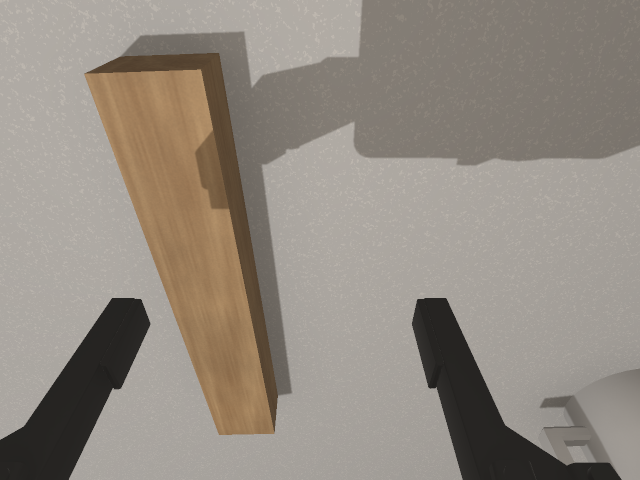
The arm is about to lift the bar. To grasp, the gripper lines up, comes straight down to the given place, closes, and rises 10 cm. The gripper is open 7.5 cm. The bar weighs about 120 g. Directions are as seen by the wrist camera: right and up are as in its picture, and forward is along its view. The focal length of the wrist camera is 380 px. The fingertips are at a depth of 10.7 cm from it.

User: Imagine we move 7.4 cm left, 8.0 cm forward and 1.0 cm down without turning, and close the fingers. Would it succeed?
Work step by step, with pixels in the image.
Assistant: Open fingertips: [71, 300] and [224, 300]
Their height above the table: 1.3 cm
Way in: a finger hits the bar at [218, 312].
Answer: No
